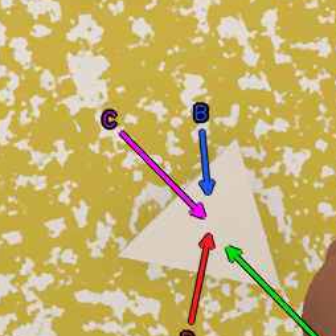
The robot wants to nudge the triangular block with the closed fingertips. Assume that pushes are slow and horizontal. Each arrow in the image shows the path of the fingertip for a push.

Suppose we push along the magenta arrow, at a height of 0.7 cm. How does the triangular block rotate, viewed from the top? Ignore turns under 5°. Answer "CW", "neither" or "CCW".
neither
